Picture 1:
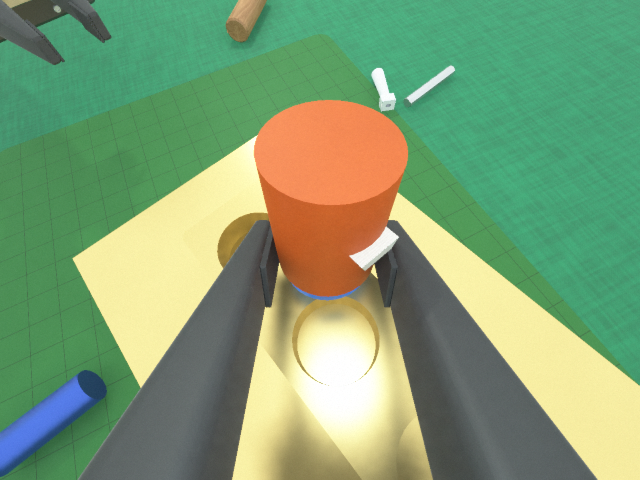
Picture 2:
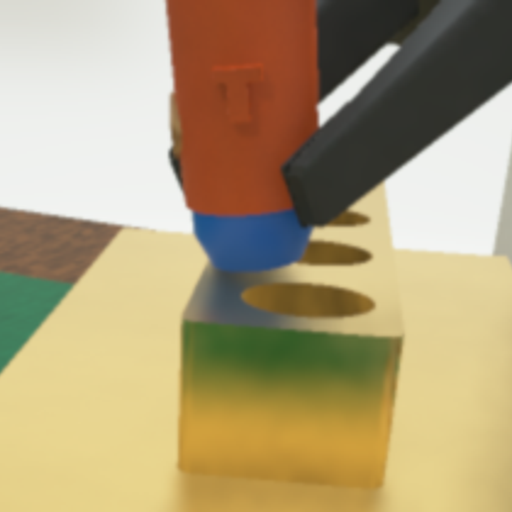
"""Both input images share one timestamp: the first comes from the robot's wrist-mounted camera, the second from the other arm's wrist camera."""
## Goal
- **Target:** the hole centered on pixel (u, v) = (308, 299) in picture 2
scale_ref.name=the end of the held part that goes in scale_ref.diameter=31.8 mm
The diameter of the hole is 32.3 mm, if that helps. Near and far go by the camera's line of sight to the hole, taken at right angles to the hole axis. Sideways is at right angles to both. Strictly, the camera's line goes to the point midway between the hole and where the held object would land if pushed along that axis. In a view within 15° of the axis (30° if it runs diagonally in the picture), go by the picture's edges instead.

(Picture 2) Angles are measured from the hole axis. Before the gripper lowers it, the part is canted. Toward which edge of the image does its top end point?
Left
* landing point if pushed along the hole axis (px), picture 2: (256, 266)
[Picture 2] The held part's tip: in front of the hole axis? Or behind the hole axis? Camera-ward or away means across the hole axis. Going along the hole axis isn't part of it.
behind
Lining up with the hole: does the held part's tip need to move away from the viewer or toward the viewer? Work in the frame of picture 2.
toward
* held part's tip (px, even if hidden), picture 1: (325, 269)
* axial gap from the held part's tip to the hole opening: 1.8 mm
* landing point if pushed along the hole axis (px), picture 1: (326, 271)
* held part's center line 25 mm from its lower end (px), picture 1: (327, 235)
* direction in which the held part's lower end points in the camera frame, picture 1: [0.00, 0.54, 0.84]
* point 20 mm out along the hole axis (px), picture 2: (316, 209)
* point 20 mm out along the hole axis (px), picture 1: (239, 222)
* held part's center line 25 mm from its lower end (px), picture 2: (249, 153)
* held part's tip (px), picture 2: (256, 258)
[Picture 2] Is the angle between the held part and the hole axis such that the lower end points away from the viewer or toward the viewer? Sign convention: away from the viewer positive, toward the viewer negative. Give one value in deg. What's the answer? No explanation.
+2.7
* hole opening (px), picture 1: (254, 244)
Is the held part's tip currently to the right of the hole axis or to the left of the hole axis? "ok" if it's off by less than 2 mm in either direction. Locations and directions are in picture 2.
left
